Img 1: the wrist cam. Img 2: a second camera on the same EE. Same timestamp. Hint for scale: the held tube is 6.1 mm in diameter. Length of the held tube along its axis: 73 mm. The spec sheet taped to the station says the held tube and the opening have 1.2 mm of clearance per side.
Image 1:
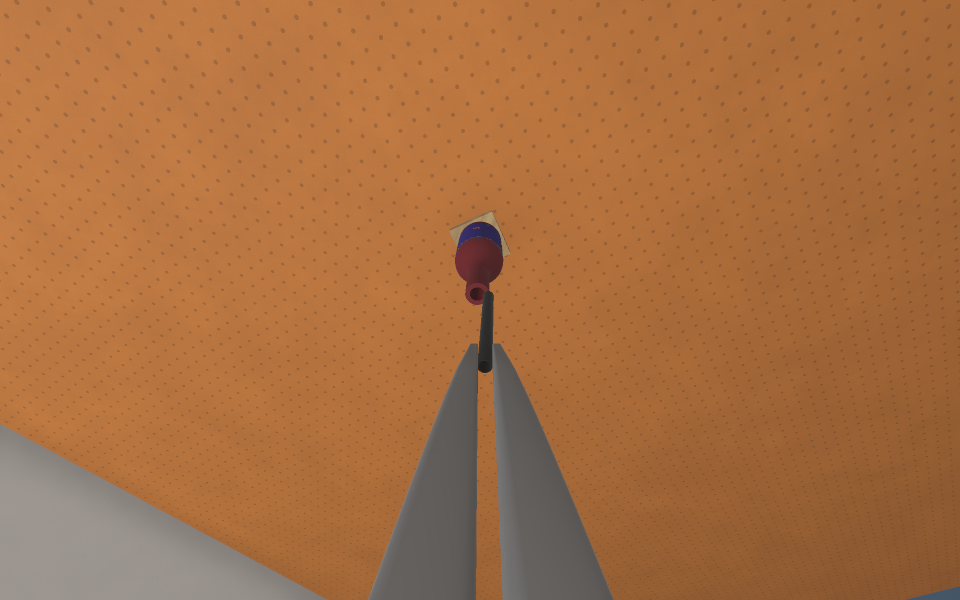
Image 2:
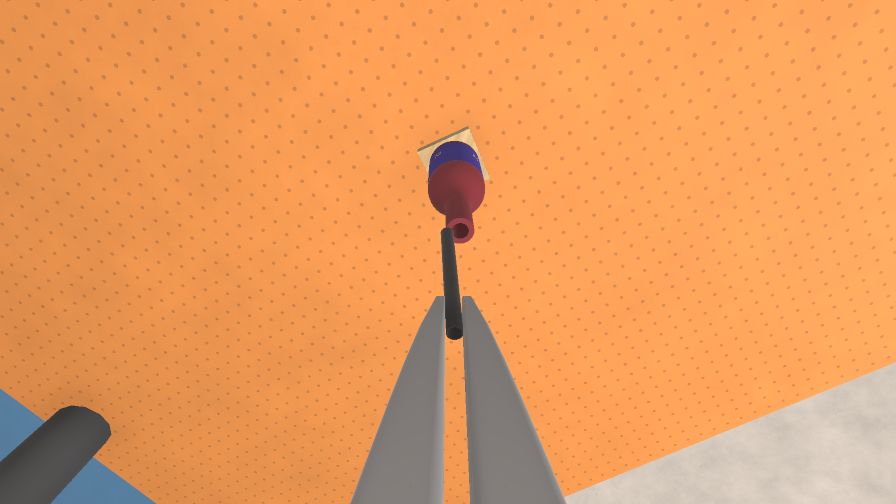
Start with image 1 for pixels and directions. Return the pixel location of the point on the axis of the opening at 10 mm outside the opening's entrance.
[476, 301]

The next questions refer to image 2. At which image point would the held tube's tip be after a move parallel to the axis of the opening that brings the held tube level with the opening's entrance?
[446, 230]

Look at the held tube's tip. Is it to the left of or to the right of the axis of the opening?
left

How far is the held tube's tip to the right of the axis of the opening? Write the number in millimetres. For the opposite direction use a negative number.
-6.4

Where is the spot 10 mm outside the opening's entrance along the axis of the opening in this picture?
[461, 240]

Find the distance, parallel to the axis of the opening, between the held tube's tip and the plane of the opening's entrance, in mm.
2.2 mm

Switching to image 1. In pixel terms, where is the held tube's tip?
[488, 296]

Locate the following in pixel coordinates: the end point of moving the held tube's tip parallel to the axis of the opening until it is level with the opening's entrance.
[488, 294]

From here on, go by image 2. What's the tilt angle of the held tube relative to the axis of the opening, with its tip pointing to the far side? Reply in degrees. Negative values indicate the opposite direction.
-2

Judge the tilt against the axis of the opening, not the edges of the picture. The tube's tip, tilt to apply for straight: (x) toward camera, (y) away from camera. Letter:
y

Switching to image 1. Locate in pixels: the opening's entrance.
[477, 294]

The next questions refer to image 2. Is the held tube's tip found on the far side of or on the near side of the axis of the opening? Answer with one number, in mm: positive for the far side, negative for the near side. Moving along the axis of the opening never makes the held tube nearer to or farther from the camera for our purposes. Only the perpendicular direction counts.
-0.5

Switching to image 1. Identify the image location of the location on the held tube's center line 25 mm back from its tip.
[487, 314]

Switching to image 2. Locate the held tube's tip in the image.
[447, 232]

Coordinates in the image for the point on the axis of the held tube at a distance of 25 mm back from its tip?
[449, 260]

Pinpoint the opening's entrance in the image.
[460, 231]

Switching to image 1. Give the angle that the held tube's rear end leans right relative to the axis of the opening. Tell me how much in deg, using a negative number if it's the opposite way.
-1

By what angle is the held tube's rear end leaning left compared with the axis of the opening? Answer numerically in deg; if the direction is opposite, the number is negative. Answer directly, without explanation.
+1
